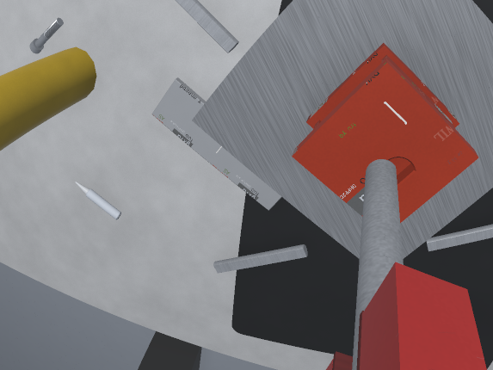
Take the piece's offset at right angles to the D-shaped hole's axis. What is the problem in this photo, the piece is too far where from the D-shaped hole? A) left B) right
A
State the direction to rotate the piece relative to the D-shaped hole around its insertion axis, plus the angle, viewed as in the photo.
clockwise, 20°
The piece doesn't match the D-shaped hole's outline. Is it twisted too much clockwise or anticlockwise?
anticlockwise
